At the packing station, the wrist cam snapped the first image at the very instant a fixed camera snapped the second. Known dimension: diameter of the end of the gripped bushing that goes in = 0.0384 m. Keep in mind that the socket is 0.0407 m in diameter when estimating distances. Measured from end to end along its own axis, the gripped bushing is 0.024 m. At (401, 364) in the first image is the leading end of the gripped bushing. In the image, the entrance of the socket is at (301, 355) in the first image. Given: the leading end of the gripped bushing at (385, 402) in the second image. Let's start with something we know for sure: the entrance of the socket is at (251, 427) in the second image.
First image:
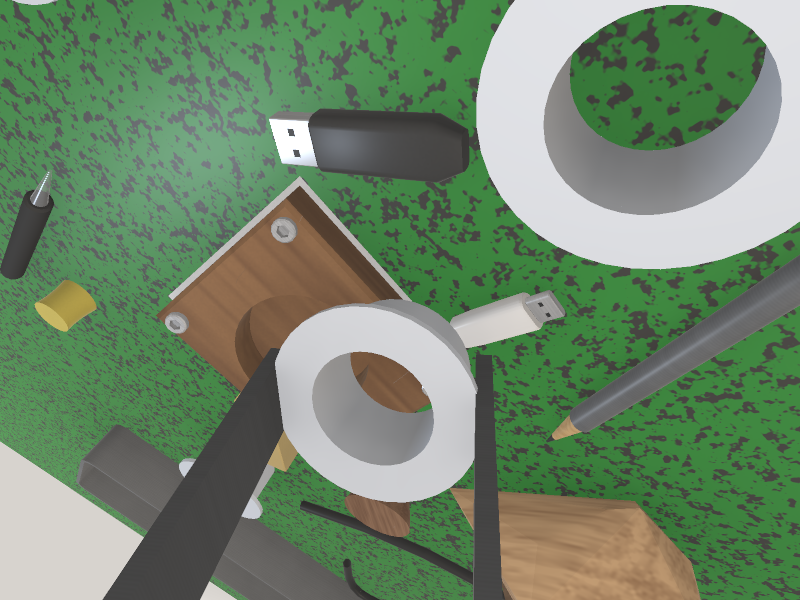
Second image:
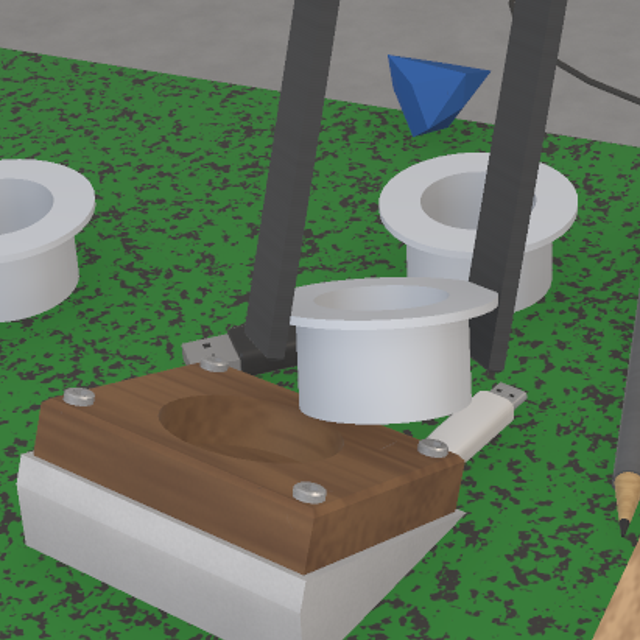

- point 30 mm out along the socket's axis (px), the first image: (265, 425)
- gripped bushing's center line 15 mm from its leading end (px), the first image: (383, 392)
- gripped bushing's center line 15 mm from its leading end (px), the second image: (382, 336)
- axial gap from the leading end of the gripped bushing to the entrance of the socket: 6.6 mm
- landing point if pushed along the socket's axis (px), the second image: (380, 430)
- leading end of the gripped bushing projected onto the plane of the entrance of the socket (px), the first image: (404, 351)
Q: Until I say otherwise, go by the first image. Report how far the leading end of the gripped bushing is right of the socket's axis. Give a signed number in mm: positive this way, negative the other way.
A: 27.7
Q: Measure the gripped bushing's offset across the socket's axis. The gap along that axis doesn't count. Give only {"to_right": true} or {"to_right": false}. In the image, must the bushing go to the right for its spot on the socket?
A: {"to_right": false}
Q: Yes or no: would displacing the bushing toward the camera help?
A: No
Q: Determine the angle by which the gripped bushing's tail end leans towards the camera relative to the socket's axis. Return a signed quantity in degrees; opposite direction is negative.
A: 4
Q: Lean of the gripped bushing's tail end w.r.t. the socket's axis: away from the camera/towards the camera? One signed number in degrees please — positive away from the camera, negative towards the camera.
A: -4
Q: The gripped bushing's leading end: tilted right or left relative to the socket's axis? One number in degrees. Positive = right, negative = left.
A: 12
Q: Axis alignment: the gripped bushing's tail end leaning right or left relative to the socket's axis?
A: left
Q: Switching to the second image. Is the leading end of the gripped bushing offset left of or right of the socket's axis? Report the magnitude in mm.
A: 27.9 mm right
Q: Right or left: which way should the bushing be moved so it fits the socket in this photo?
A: left
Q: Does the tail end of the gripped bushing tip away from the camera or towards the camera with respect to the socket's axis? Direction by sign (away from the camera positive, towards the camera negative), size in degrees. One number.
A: 4
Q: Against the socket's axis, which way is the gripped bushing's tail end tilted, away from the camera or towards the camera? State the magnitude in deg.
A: 4° away
